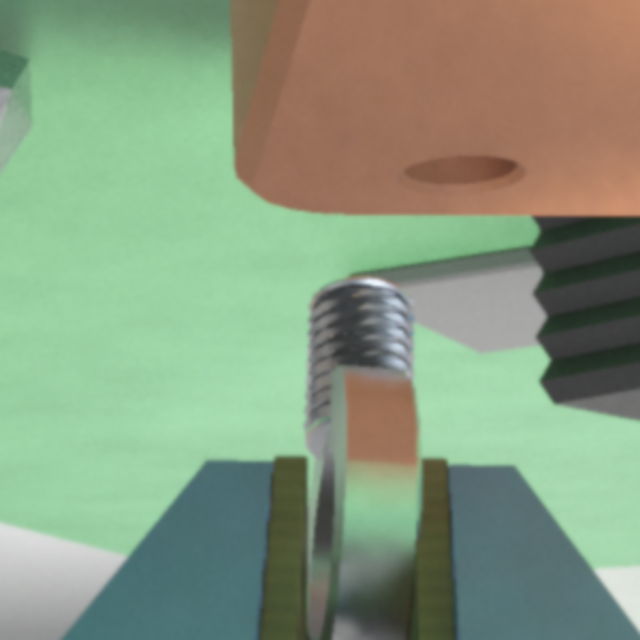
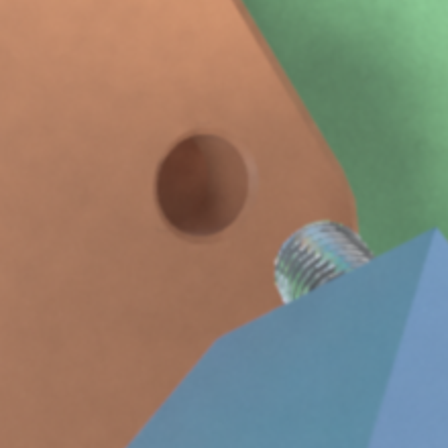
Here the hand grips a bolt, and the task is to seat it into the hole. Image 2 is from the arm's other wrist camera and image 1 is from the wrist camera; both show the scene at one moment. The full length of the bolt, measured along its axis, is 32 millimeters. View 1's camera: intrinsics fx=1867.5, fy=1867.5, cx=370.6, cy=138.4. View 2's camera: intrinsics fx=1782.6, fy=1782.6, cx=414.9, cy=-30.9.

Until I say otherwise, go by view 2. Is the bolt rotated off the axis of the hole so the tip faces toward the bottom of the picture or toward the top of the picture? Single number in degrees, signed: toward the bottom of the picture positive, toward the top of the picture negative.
-18
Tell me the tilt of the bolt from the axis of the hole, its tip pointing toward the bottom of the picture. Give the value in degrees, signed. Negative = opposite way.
-18
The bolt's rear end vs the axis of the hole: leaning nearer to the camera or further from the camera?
Nearer
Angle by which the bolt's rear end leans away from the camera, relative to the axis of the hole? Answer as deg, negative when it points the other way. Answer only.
-9
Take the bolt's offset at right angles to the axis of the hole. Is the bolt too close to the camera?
No.
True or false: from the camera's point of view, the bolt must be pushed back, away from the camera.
False
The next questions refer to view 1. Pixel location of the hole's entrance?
[461, 175]
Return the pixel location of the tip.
[361, 303]
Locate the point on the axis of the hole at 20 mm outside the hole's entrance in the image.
[476, 437]
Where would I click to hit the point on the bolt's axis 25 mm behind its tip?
[355, 619]
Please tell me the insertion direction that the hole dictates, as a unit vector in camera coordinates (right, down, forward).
[-0.04, -0.95, 0.32]
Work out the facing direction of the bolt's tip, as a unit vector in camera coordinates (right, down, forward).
[0.01, -0.78, 0.63]
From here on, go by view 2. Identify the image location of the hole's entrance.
[206, 185]
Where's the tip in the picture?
[318, 264]
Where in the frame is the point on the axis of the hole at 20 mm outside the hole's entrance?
[326, 203]
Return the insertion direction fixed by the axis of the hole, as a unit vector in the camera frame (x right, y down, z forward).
[-0.55, 0.03, 0.84]
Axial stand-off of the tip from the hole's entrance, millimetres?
9.7 mm
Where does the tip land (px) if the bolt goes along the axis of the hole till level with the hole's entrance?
[262, 252]
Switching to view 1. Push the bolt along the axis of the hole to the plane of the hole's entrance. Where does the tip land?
[356, 179]
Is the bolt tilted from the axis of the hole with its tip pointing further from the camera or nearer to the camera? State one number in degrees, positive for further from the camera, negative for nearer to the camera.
21
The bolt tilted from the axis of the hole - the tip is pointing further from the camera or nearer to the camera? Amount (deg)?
Further, 21°
